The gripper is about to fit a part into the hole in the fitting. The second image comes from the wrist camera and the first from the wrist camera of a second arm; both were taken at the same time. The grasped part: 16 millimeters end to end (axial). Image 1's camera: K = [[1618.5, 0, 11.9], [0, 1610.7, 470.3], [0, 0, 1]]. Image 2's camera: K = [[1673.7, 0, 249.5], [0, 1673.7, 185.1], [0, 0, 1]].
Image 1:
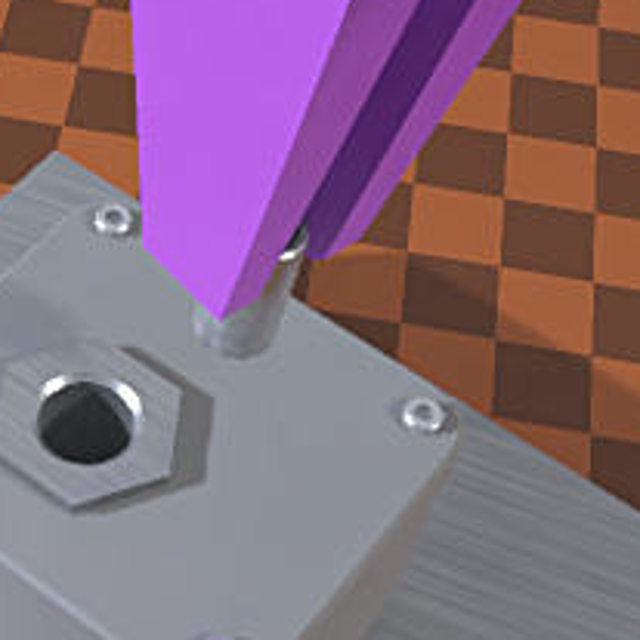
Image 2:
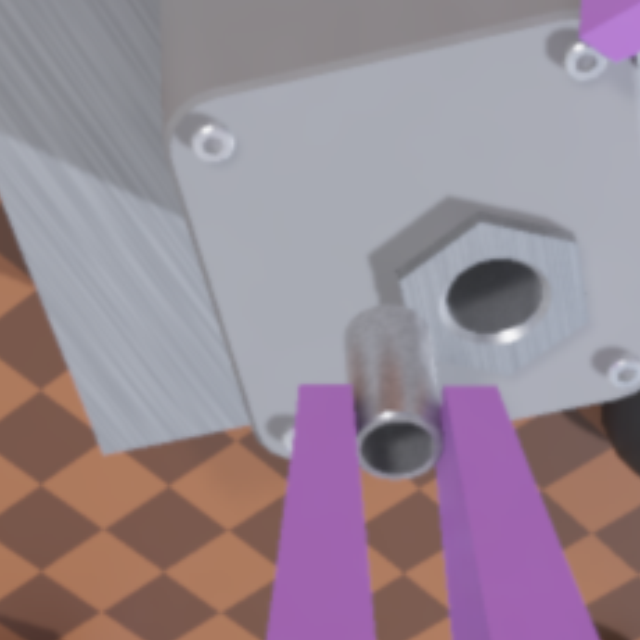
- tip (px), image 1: (235, 325)
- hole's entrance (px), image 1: (86, 418)
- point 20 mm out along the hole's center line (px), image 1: (98, 308)
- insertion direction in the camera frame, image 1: [-0.02, 0.52, 0.85]
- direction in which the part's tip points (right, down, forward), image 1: [-0.07, 0.55, 0.83]
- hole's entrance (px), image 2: (495, 301)
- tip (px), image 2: (387, 338)
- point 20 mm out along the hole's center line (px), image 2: (529, 427)
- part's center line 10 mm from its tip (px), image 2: (393, 405)
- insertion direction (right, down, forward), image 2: [-0.05, -0.58, 0.81]
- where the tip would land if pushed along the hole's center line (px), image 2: (372, 261)
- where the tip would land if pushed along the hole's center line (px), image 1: (219, 394)
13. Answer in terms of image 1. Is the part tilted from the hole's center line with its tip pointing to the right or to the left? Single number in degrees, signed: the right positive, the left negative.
-2
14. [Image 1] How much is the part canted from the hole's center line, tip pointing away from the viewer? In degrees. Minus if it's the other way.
-2
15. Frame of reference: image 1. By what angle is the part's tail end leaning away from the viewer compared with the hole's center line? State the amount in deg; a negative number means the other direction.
2
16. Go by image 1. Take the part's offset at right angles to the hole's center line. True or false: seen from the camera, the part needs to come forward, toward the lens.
True
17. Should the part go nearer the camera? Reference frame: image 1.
Yes
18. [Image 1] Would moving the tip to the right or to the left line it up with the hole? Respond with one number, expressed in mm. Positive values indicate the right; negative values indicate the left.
-14
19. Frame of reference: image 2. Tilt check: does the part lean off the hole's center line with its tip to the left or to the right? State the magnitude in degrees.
3° right
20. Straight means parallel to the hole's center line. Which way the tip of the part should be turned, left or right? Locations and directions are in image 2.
It should be turned to the left.
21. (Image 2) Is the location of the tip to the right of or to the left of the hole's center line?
left
